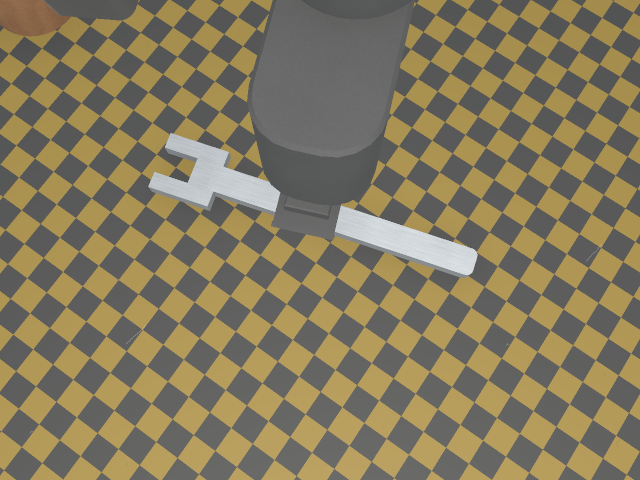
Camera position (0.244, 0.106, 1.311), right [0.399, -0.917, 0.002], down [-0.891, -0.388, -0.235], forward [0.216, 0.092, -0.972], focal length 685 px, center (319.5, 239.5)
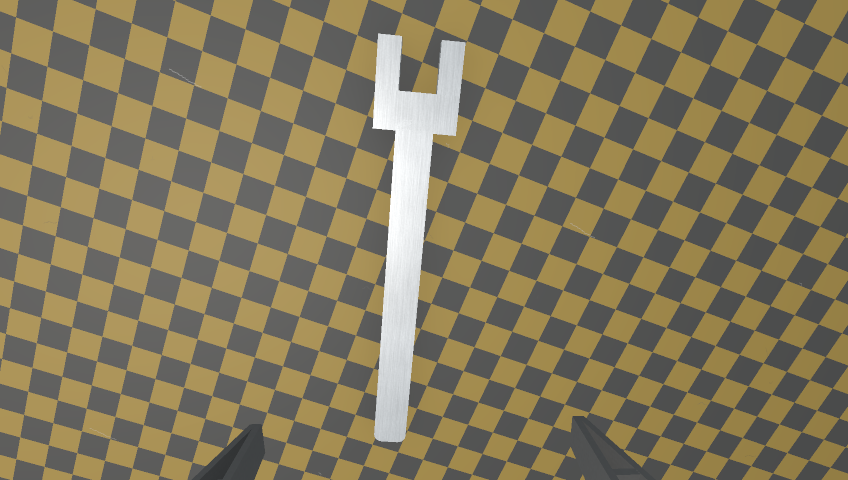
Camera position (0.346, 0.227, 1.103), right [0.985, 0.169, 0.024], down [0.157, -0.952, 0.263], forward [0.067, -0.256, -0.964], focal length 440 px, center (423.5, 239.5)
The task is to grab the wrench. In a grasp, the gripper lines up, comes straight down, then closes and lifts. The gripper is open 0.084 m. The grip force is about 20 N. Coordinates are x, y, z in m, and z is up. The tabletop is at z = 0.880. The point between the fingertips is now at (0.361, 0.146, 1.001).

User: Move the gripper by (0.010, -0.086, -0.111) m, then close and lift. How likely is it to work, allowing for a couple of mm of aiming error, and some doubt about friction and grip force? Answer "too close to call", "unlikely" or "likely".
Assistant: too close to call
